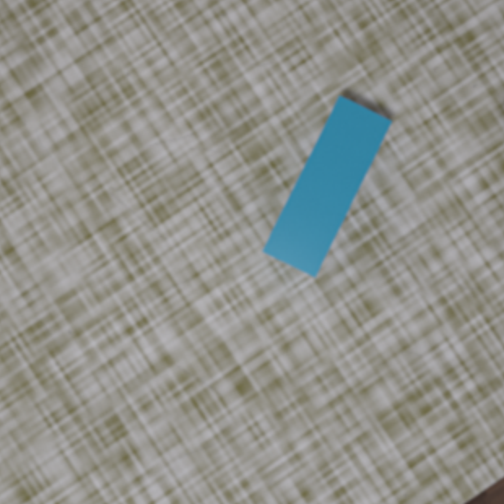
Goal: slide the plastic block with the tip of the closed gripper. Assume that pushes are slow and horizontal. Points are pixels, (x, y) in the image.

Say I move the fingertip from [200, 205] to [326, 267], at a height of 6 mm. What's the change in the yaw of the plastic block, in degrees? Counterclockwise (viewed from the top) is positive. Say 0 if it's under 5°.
43
